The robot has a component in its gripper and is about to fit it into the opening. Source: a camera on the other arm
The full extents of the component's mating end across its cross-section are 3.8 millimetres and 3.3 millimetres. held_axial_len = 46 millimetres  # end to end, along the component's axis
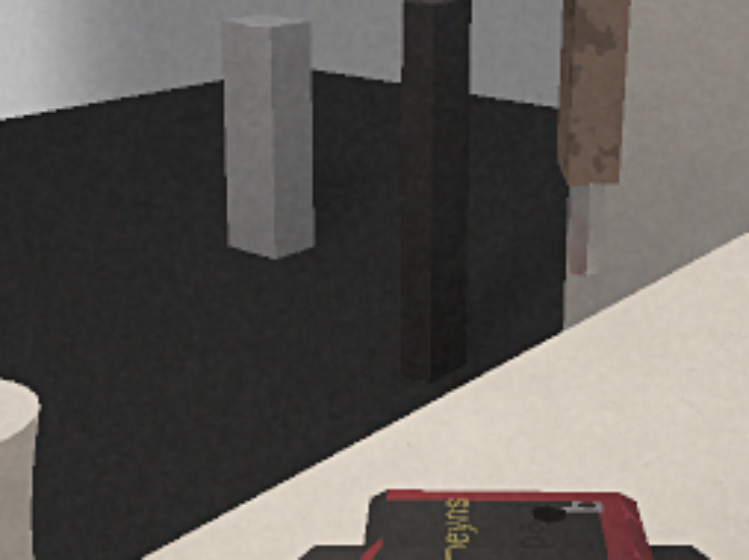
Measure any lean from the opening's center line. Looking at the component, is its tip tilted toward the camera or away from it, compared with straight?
away
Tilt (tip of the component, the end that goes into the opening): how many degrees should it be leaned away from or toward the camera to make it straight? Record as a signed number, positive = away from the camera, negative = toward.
-13°
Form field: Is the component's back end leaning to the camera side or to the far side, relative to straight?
The back end leans 13° to the camera side.
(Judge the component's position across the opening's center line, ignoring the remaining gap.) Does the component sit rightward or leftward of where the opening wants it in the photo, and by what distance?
Rightward, 2.8 mm
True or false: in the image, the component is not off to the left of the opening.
True
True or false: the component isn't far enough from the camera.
False
